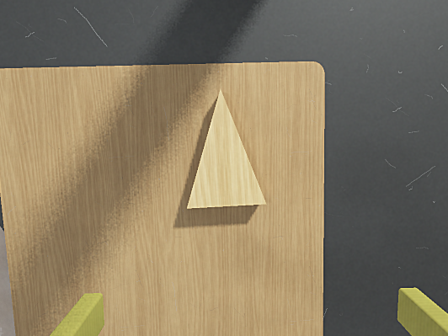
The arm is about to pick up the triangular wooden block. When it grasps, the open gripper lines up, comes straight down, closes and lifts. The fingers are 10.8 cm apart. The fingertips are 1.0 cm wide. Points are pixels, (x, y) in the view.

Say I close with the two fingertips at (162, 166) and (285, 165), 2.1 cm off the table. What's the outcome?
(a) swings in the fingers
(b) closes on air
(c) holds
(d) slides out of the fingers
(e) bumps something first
c
